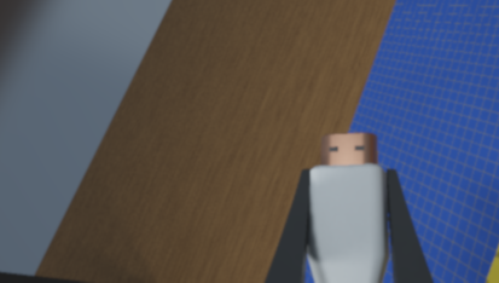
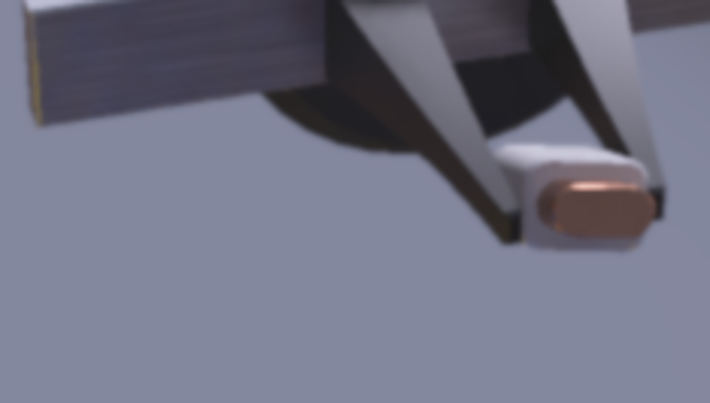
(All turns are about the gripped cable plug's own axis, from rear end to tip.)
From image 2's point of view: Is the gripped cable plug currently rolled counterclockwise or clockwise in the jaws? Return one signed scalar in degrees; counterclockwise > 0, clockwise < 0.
-10.6

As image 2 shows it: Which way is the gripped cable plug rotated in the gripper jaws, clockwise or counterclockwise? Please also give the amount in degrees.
clockwise, 10.6 degrees
